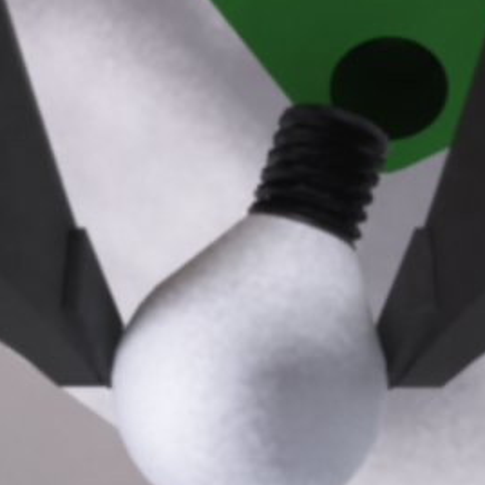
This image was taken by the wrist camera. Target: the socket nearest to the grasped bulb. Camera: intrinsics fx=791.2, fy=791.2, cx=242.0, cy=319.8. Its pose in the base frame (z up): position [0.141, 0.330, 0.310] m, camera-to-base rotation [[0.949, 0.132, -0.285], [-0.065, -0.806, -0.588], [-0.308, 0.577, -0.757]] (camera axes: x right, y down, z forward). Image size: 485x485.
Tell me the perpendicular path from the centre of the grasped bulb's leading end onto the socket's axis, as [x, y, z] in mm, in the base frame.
[6.6, 0.5, -0.6]

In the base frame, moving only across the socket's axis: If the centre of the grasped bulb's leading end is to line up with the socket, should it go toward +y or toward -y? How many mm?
+y, 0.5 mm

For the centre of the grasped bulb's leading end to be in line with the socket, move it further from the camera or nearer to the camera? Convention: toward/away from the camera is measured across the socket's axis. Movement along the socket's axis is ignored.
nearer

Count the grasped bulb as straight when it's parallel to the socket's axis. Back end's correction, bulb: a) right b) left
a

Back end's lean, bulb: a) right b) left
b

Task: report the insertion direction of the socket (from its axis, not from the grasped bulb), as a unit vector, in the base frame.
[-0.10, 0.19, -0.98]

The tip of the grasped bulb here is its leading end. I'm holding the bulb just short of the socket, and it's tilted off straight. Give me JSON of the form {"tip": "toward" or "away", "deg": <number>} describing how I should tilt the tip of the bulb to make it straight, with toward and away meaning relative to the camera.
{"tip": "away", "deg": 33}

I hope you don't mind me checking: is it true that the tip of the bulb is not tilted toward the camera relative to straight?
No

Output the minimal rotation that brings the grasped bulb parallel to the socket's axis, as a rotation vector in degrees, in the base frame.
[-31, 13, 6]

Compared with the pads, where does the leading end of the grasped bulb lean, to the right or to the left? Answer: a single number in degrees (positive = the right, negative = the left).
19
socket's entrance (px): (387, 91)
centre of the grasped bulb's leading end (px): (336, 129)
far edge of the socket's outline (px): (378, 140)
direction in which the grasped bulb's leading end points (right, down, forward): [0.32, -0.94, 0.11]
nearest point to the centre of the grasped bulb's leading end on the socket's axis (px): (382, 127)
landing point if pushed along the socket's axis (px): (343, 93)
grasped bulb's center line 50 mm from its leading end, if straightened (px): (280, 408)
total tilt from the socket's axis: 34 degrees
